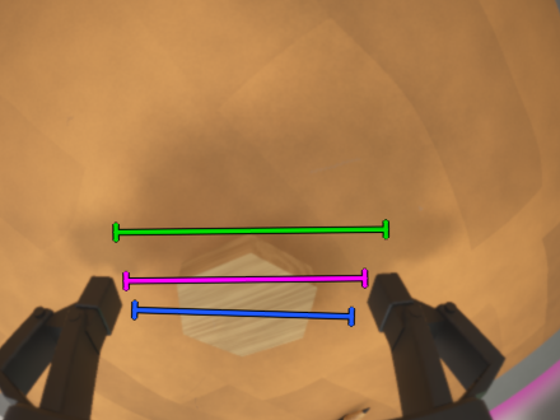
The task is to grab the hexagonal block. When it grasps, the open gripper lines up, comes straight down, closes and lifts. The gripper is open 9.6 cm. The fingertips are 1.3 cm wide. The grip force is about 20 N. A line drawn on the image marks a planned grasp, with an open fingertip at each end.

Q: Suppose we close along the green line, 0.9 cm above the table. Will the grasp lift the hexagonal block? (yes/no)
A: no
